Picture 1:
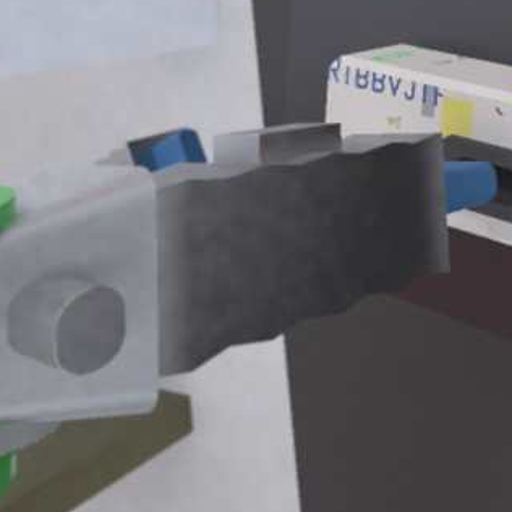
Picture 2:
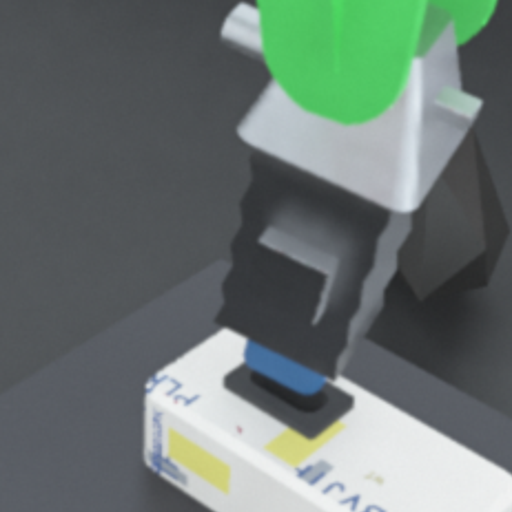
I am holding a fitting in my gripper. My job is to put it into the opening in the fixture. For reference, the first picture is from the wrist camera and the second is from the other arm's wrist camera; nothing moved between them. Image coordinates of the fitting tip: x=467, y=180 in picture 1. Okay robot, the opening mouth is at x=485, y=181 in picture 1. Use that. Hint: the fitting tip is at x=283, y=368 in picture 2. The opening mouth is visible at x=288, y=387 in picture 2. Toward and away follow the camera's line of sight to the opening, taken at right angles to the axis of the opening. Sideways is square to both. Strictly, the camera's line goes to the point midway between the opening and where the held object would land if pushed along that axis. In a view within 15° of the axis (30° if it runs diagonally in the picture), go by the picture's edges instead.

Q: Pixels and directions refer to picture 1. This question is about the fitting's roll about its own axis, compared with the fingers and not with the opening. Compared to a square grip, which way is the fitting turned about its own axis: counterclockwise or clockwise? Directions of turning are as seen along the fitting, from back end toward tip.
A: Counterclockwise
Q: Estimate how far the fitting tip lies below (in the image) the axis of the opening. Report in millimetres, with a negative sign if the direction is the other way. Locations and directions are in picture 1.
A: -1.7
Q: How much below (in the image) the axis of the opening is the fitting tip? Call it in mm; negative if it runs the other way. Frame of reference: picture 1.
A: -1.7
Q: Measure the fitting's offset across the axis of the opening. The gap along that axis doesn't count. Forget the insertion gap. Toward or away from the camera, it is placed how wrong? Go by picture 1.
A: Too much toward the camera
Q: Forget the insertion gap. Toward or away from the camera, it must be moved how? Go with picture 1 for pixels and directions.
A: Away from the camera
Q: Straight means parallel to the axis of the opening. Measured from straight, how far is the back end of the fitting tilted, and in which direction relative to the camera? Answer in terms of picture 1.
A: 7°, away from the camera
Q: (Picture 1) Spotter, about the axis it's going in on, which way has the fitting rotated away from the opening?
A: Counterclockwise
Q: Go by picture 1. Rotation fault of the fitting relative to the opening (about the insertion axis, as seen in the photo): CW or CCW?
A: CCW
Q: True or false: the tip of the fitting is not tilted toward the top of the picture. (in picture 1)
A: True
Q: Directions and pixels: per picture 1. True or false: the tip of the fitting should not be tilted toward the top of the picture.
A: False
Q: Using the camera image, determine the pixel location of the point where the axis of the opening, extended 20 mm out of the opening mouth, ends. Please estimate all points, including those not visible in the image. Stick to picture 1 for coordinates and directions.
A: x=416, y=218
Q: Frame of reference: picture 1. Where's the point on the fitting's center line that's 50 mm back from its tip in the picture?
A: x=178, y=256
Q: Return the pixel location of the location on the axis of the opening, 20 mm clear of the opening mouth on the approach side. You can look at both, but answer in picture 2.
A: x=297, y=304
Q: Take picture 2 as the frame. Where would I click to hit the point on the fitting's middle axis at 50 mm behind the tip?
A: x=341, y=170
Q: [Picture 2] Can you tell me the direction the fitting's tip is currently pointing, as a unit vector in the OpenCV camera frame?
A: [-0.16, 0.66, 0.73]
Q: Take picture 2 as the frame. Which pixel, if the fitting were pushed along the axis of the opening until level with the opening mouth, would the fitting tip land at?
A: x=281, y=392
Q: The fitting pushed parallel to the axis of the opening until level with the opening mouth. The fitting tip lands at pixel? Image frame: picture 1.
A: x=486, y=170
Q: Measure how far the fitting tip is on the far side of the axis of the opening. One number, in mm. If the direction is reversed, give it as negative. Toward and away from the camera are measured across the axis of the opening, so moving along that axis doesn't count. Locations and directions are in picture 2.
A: -1.8
